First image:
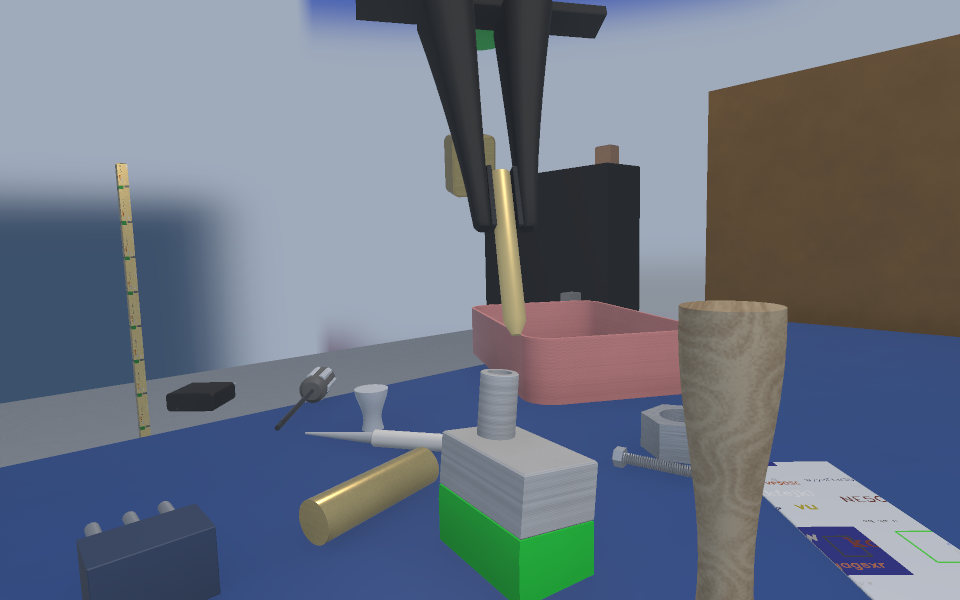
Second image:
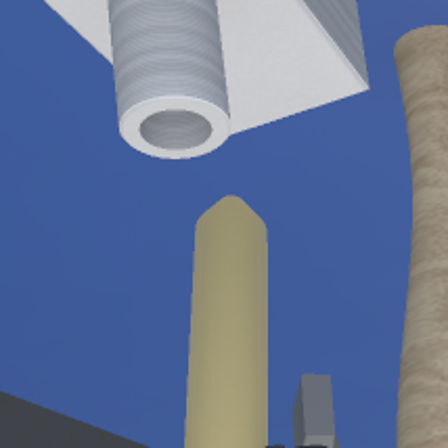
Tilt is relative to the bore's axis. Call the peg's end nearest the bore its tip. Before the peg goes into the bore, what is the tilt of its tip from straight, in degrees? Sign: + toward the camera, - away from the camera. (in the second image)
-22°
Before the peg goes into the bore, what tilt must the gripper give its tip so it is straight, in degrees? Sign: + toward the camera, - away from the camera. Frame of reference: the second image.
+22°
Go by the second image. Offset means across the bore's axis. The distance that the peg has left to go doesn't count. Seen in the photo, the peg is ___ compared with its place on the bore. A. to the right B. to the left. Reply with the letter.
A
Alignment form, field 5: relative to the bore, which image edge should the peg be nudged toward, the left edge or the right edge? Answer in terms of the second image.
Left edge
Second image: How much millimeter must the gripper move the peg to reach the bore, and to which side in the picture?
6.4 mm to the left
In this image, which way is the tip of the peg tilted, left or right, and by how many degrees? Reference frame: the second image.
Right, 5 degrees
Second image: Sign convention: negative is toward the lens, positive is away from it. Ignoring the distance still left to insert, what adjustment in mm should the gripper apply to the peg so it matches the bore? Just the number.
3.7
